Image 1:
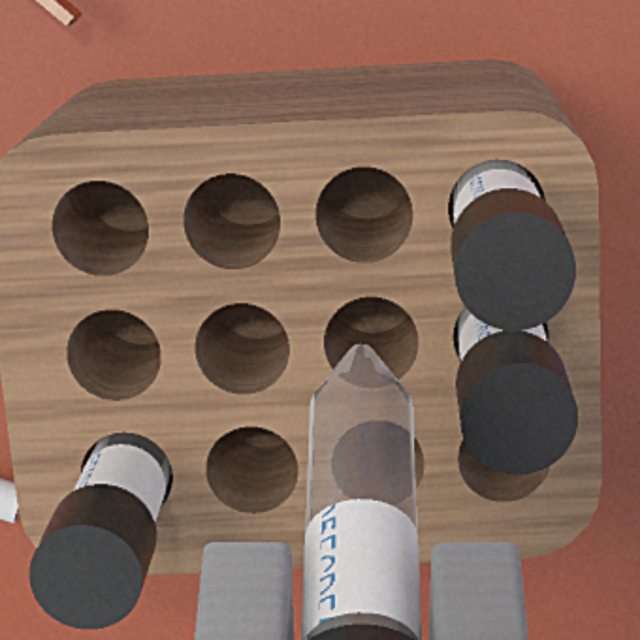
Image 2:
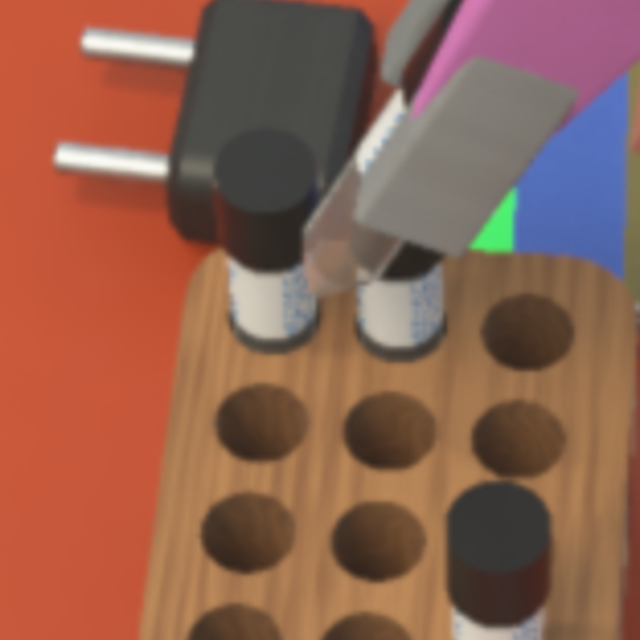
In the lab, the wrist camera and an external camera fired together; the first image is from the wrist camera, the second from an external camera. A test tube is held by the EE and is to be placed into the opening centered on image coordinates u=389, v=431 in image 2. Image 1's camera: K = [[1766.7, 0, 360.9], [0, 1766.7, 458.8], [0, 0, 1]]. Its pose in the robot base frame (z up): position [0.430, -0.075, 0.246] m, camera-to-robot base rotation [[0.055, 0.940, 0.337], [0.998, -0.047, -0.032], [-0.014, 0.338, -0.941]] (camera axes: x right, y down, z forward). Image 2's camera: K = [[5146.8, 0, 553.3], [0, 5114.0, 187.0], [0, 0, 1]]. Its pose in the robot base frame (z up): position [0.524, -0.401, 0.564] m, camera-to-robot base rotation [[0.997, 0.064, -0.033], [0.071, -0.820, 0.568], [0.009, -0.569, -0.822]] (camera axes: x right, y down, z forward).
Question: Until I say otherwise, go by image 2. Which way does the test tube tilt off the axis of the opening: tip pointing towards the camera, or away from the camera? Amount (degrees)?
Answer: 3° away
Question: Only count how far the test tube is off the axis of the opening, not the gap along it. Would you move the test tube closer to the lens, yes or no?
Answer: Yes
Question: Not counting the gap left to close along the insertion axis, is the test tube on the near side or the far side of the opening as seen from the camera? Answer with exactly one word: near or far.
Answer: far
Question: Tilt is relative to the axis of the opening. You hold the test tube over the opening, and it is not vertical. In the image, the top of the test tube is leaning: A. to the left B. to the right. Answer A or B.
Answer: B
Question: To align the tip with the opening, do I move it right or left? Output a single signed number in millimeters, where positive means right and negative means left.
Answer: 7.6
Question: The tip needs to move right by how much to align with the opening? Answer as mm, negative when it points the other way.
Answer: 7.6
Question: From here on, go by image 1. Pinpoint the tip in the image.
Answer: (361, 353)
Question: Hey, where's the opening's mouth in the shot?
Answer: (371, 342)
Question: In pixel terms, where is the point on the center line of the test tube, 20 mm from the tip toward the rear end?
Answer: (361, 487)
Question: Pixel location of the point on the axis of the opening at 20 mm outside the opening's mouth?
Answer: (369, 394)
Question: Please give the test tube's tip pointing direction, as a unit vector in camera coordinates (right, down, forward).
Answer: [0.00, -0.66, 0.75]
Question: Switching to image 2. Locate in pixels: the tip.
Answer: (317, 287)
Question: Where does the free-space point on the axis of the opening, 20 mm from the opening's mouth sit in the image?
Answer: (386, 339)
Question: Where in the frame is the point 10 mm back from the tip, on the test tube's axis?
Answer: (347, 244)
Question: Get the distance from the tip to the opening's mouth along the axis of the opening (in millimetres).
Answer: 30.6
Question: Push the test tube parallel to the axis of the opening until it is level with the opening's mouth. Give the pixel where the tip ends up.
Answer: (325, 429)
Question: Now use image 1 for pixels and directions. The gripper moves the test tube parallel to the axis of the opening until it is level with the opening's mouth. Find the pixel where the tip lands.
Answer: (365, 279)
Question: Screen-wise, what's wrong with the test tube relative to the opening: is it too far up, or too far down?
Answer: It's too far up on the screen.
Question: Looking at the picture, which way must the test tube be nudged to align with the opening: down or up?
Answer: Down
